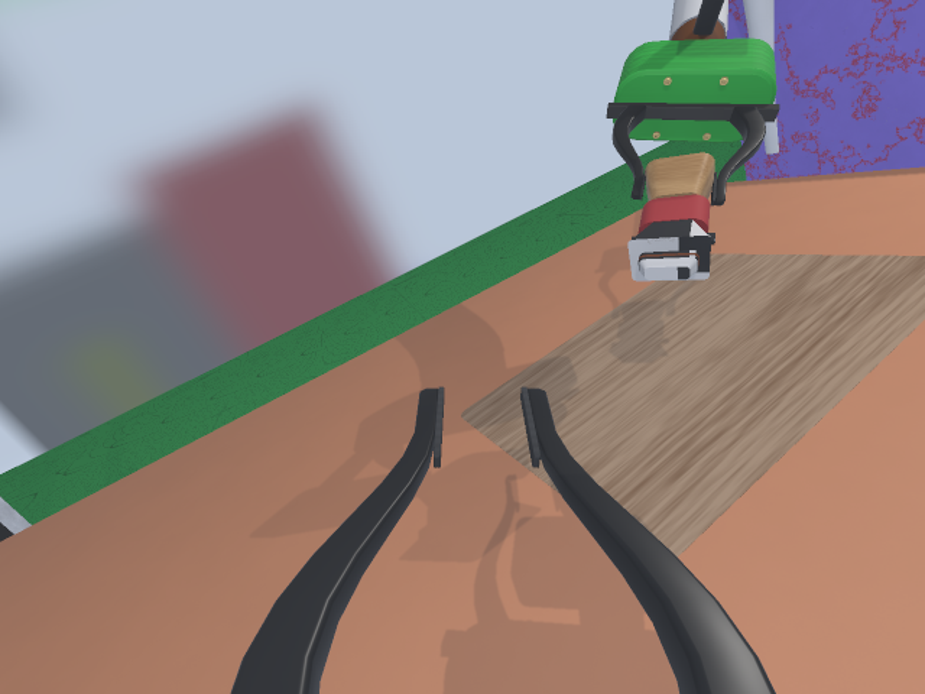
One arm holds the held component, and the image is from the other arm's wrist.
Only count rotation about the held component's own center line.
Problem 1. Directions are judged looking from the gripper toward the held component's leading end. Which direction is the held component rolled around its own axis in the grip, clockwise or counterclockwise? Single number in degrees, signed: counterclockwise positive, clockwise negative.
-13

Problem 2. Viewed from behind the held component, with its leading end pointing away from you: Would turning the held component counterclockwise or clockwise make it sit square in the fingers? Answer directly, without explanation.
counterclockwise

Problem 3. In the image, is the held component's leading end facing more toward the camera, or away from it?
toward

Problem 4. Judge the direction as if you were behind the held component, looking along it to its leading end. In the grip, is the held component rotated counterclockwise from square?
no
